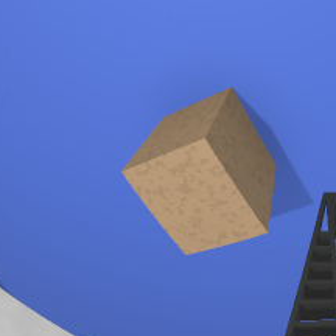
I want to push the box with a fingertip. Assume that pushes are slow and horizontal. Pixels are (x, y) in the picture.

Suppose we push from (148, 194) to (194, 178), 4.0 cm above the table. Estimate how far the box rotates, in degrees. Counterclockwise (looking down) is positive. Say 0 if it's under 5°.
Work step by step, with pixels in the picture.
In the picture, it goes mostly right.
The center of mass is at (207, 169). Projected to the push's height, it's at (205, 175).
The push's line passes through the center of mass.
Pushing right, through the center of mass, slides it with almost no turn.
Answer: 0
